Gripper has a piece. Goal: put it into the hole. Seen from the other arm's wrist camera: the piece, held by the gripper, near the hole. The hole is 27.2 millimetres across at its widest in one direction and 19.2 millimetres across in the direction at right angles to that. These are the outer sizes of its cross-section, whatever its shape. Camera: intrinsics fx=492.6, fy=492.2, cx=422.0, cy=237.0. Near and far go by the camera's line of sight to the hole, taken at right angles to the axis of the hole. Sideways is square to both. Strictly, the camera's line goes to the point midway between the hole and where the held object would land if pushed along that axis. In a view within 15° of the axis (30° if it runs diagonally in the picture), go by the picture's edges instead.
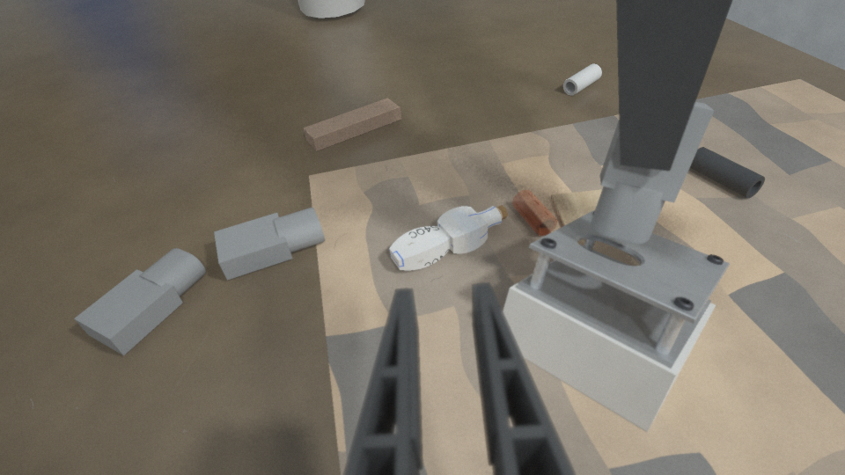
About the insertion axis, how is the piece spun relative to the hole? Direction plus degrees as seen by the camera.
CCW 24°
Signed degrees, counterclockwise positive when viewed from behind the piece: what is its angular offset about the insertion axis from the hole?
+24
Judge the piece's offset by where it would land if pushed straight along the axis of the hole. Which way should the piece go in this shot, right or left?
It should go left.
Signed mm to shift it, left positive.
1 mm
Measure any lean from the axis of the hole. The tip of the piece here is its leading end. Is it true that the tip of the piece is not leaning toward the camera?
Yes
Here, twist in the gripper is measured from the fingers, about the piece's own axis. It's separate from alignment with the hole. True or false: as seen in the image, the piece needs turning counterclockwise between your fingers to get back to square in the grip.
False
